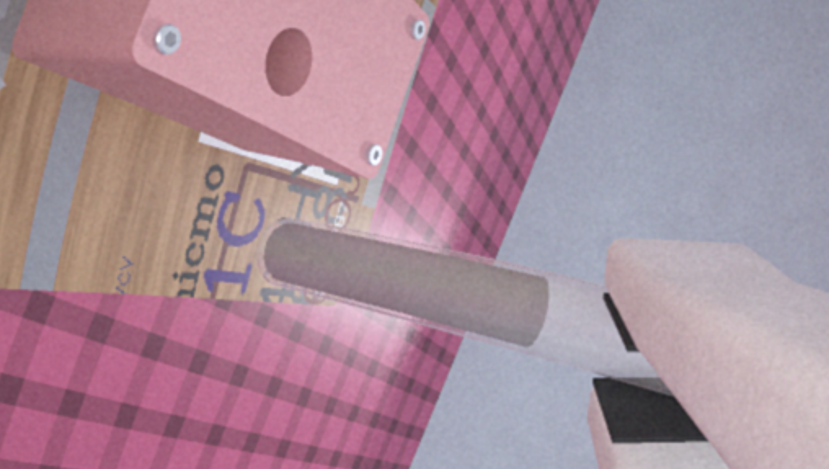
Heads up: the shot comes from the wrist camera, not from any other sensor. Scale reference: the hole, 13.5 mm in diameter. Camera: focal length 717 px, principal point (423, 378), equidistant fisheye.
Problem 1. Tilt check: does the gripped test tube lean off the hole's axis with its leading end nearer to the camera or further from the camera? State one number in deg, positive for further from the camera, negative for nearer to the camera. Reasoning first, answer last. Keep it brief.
If it were straight, the gripped test tube would be seen about 52° from end-on
It's seen about 50° from end-on
Its back end leans 52 - 50 = 2° nearer to the camera, so its leading end points further from the camera
=> 2
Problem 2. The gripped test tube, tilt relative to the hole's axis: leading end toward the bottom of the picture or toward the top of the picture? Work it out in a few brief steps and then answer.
Leading end at (278, 250)
50 mm back along its center line: (550, 316)
If it were straight, that would be at (547, 340)
The difference has a component of 25.4 px toward the top of the picture
At about 7.03 px/mm, that's 25.4 / 7.03 = 3.6 mm
Its back end leans asin(3.6 / 50) = 4° that way, so its leading end points toward the bottom of the picture
=> down
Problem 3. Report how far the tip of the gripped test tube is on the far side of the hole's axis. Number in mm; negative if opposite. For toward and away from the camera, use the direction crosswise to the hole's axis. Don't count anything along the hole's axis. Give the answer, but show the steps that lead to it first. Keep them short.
Leading end at (278, 250), hole at (289, 62)
Gap along the axis ≈ 14.3 mm
Pushed straight in, it lands at (221, 232)
Its miss has a component of 28.7 px nearer to the camera
Scale that way ≈ 3.58 px/mm
Offset = 28.7 / 3.58 = 8.0 mm
=> -8.0
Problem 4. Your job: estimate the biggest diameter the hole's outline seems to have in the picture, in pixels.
69
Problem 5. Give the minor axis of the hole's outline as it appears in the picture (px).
46
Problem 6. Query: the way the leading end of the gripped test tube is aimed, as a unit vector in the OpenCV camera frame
[-0.85, -0.27, 0.45]
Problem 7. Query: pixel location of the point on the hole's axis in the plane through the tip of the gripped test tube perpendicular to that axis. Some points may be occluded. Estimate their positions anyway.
(349, 69)
